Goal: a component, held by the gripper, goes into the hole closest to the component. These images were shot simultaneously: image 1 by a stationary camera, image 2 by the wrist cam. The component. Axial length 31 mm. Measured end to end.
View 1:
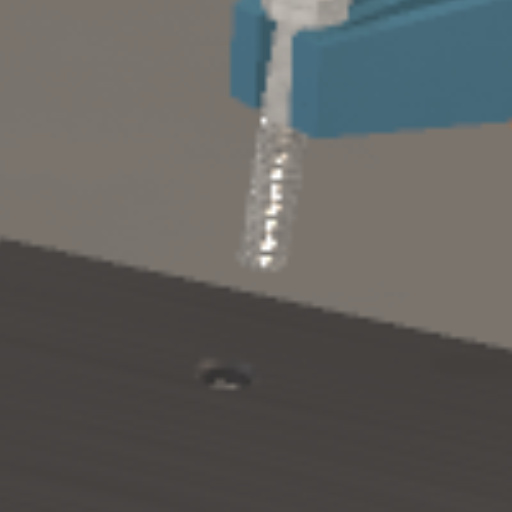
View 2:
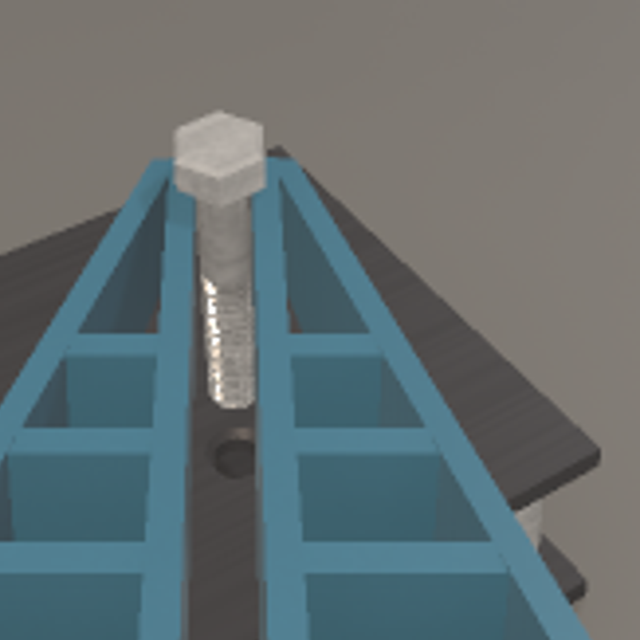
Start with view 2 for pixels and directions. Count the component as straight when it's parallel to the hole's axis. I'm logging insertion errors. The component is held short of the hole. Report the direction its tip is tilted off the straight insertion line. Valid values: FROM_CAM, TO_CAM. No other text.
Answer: FROM_CAM
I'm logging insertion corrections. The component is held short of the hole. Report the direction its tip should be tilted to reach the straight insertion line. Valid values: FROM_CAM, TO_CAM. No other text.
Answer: TO_CAM
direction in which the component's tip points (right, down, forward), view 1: [-0.13, 0.84, 0.53]
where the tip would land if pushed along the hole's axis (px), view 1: (251, 365)
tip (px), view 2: (234, 390)
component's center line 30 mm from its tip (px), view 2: (218, 145)
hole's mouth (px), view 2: (237, 453)
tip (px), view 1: (262, 260)
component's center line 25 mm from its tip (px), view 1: (300, 29)
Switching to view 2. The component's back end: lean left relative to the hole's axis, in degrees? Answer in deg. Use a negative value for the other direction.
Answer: 2
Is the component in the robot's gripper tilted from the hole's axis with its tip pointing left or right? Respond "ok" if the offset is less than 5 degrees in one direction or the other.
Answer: ok
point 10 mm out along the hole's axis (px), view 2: (235, 378)
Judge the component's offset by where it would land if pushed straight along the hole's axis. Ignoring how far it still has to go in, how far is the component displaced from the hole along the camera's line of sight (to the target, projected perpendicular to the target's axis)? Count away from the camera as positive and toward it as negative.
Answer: -3.4 mm
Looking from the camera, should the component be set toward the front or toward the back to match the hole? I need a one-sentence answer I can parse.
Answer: It should be set toward the back.
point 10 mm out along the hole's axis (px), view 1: (235, 283)
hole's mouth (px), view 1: (226, 372)
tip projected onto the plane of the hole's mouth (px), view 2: (237, 479)
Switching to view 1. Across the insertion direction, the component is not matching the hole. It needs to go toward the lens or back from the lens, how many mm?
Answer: Toward the lens, 2.3 mm.
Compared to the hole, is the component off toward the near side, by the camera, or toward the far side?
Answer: Toward the far side, 2.3 mm.
